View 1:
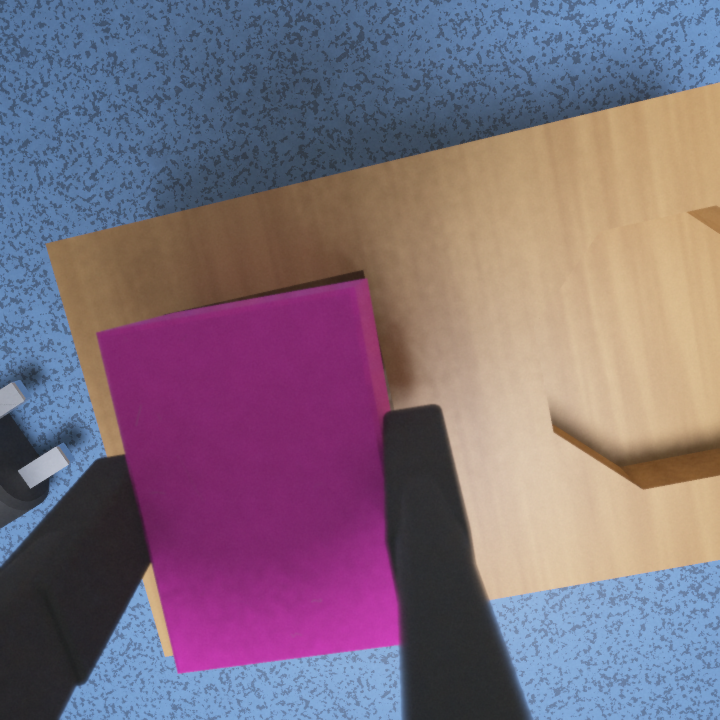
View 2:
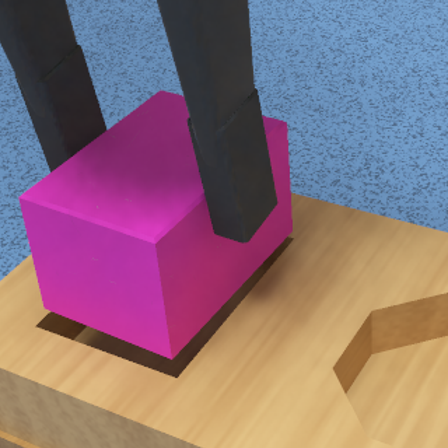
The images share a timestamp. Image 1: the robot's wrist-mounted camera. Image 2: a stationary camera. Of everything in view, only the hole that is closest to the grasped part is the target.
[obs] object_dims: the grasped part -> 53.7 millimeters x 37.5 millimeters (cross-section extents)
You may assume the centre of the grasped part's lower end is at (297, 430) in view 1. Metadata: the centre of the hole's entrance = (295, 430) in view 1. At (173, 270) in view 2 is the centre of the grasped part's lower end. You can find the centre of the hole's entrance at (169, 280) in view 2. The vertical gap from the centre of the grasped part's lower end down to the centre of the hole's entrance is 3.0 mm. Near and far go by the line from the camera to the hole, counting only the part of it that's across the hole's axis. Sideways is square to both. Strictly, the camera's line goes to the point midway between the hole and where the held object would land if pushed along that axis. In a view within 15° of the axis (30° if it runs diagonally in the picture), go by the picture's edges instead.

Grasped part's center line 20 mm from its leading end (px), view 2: (164, 204)
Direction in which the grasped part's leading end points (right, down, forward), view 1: [0.06, -0.16, 0.99]
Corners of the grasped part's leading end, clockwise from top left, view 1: (180, 315), (364, 283), (410, 542), (235, 566)

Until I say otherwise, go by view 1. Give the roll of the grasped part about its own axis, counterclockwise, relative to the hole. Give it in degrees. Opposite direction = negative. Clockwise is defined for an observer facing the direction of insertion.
-2

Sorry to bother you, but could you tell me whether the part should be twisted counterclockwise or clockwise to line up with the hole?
Counterclockwise
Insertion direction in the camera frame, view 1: [0.06, -0.16, 0.99]
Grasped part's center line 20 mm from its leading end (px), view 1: (277, 463)

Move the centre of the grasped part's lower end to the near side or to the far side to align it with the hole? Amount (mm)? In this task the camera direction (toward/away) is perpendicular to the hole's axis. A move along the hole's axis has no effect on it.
Far side, 1.1 mm
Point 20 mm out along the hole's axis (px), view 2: (160, 215)
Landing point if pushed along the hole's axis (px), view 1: (299, 426)
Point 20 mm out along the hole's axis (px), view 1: (276, 462)

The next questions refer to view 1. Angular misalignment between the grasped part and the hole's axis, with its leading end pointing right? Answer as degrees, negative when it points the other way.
0
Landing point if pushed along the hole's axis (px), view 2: (174, 280)
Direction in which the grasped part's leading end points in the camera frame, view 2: [0.07, 0.82, 0.56]
